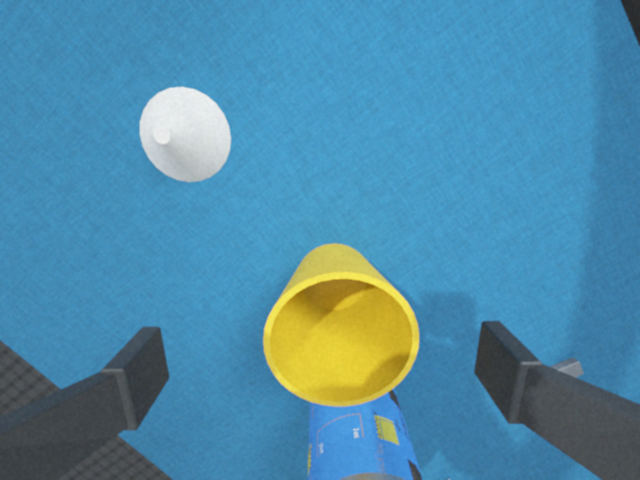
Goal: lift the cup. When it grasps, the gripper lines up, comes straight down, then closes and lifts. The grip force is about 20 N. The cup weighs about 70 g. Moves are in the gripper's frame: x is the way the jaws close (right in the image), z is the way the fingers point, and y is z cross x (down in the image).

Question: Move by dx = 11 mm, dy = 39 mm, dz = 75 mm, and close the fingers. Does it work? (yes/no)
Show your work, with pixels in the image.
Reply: Open fingertips: (250, 329) and (428, 326)
Their height above the table: 67 mm
Way in: clear.
The fingers overlap it by 20 mm from their tips.
Width at the pads: 84 mm
Once gripped, the pads press on it head-on.
Weight: about 70 g
Center of mass: (336, 302), 3 mm horizontally from the middle of where it's gripped
The pads can hold that.
Answer: yes

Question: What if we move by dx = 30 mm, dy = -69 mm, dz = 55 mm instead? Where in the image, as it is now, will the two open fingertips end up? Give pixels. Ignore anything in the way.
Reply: (263, 143) and (503, 139)

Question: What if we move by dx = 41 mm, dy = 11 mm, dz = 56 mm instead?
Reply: (295, 301) and (501, 298)

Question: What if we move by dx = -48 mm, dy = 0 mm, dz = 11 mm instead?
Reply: (51, 336) and (336, 331)

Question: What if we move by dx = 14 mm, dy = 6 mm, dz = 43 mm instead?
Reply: (238, 307) and (462, 303)
